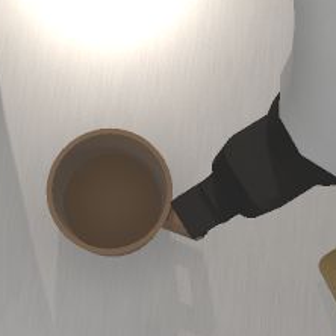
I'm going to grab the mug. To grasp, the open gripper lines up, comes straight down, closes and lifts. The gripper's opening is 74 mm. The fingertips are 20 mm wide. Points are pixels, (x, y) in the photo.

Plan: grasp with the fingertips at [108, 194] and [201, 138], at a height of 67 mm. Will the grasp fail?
No
